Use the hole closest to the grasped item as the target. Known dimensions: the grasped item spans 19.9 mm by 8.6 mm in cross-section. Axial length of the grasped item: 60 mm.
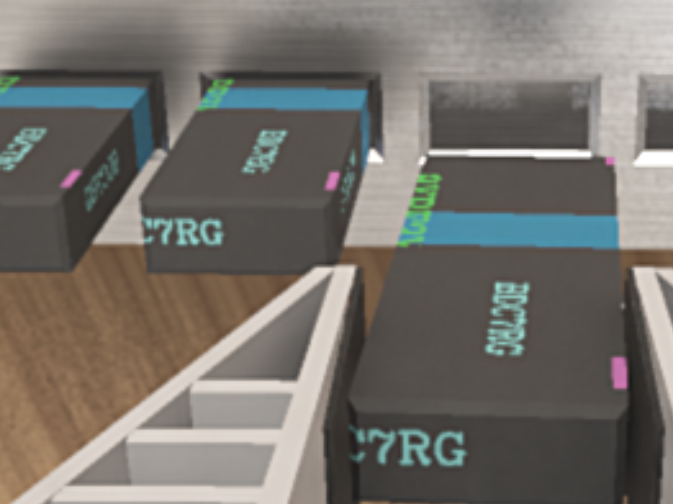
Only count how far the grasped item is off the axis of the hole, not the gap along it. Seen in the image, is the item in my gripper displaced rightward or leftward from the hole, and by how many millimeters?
Rightward, 1 mm
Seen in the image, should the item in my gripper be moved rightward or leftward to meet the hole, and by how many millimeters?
Leftward, 1 mm
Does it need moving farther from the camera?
Yes.
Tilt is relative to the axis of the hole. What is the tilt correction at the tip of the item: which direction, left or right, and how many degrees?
Left, 2°
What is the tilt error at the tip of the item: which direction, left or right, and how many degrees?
Right, 2°
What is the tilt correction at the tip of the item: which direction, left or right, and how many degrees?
Left, 2°
